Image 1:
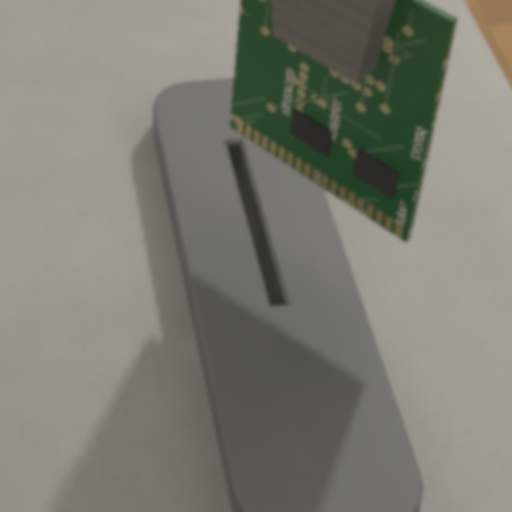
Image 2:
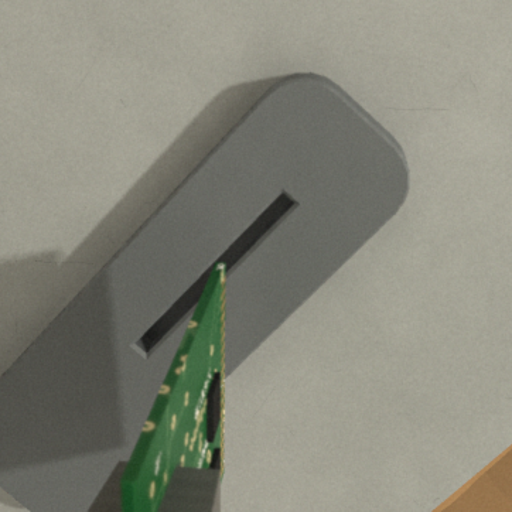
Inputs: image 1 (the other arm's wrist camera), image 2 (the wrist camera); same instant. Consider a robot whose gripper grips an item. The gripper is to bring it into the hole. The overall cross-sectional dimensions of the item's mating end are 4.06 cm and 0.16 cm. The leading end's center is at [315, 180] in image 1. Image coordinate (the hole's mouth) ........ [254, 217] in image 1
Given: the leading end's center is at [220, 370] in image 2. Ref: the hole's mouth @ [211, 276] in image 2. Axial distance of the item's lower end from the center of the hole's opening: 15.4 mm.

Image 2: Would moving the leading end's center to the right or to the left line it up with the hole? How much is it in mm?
left, 7.1 mm
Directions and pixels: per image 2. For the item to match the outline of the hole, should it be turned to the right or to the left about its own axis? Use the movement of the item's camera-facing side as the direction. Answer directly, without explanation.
right
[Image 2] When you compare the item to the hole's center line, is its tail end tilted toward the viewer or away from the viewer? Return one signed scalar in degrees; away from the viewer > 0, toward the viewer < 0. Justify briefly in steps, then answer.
If it were straight, the item would be seen about 29° from end-on
It's seen about 32° from end-on
Its tail end leans 32 - 29 = 3° away from the viewer, so its leading end points toward the viewer
=> 3
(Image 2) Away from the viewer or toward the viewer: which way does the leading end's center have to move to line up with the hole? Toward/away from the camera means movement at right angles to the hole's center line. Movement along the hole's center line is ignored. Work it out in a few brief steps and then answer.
Image 2: leading end at [220, 370], hole at [211, 276]
Image 1: leading end at [315, 180], hole at [254, 217]
Let g be the gap along the axis, d the offset away from image 2's camera, and s the offset to the right in image 2
s ≈ 7.1 mm
In image 2 it looks 14.1 mm out along the axis: 0.41 g + 0.91 d - 0.05 s = 14.1
In image 1 it looks 8.3 mm out along the axis: 0.66 g - 0.58 d + 0.47 s = 8.3
Solving: g = 15.4 mm, d = 9.0 mm
=> toward
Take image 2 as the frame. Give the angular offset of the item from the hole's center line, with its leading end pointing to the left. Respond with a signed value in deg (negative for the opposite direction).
-1
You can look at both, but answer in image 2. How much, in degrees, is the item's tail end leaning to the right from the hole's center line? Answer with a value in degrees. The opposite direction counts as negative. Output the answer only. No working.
-1
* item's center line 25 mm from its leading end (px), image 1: [328, 89]
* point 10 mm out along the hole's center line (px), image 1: [256, 182]
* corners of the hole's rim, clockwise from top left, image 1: [226, 142], [240, 141], [286, 302], [270, 304]
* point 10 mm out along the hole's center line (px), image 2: [202, 298]
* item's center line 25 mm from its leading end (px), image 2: [190, 462]
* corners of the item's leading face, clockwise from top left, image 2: [216, 262], [225, 263], [224, 470], [215, 470]
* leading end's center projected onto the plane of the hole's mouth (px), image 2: [232, 331]
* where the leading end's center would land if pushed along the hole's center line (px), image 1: [310, 234]
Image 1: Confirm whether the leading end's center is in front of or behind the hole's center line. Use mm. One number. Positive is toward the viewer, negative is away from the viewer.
2.3
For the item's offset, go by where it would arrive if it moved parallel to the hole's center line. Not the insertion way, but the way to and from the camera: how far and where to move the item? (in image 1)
2.3 mm farther from the camera
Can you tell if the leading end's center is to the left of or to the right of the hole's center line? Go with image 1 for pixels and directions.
right
